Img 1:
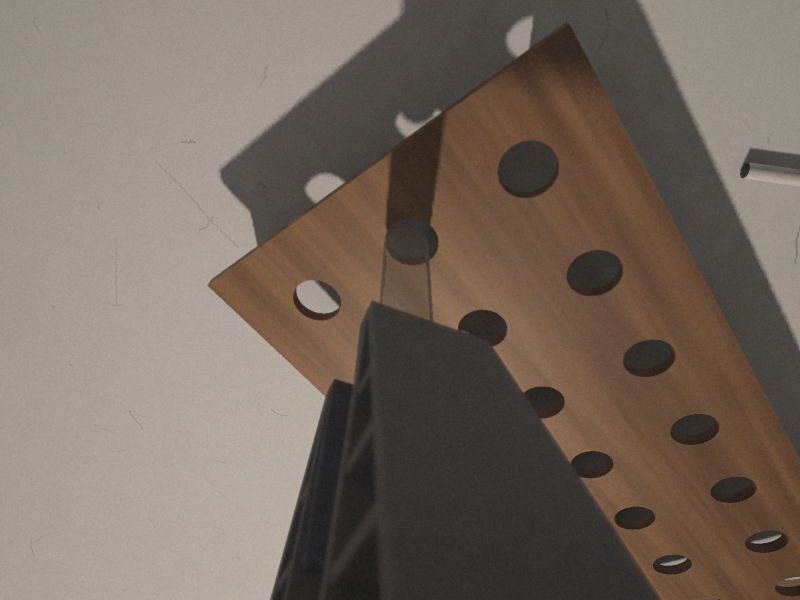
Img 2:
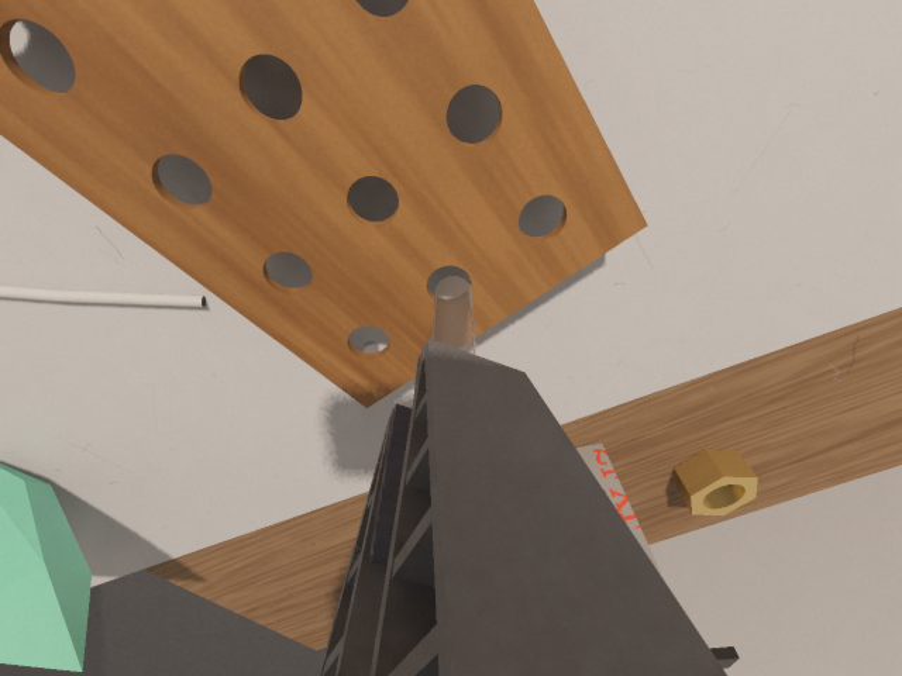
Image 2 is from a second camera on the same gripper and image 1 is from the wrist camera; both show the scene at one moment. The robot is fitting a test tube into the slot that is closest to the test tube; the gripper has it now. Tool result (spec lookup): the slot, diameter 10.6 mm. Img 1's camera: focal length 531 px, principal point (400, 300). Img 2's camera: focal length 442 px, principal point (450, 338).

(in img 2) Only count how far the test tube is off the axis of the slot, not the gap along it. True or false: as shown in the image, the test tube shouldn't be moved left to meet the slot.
False

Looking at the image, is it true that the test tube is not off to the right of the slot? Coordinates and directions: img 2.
No

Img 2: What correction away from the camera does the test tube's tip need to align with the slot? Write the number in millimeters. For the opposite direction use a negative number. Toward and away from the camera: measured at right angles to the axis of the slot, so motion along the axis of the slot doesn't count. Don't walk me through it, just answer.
-1

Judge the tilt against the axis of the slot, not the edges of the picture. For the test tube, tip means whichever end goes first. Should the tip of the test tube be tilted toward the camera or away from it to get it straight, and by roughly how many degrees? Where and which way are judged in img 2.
Toward the camera, 2°

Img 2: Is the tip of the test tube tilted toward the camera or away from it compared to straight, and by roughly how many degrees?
Away from the camera, 2°
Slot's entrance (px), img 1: (411, 242)
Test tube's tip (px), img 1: (406, 244)
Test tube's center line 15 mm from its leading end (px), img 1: (405, 288)
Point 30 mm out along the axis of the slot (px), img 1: (393, 337)
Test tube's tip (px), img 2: (453, 290)
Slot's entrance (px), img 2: (449, 285)
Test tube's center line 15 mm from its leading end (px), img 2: (453, 327)
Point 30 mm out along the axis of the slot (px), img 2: (462, 369)
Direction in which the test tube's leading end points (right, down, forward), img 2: [0.01, -0.58, 0.81]
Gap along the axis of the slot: 2 mm
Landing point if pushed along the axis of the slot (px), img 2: (453, 287)
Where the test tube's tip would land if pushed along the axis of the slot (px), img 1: (406, 240)

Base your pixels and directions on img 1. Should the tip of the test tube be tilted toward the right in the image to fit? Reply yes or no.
yes

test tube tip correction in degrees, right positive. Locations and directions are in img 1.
6

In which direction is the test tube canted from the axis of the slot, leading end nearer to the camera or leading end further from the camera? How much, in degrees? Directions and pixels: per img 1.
0°

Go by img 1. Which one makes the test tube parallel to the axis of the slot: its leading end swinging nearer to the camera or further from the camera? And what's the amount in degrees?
0°
